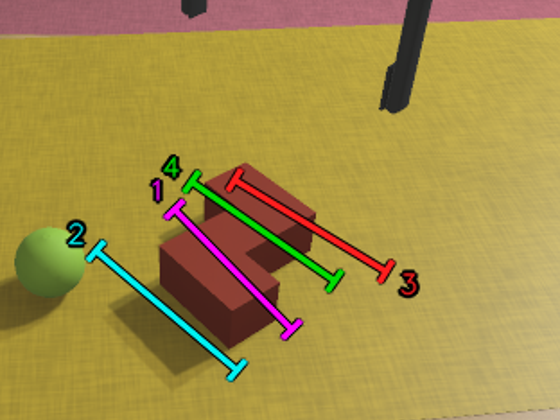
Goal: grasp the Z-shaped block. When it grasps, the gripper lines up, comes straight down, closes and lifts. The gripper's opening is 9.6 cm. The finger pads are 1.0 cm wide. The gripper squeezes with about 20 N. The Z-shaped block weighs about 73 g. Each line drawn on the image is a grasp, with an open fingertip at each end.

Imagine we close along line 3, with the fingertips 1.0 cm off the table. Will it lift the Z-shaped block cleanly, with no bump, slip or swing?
No
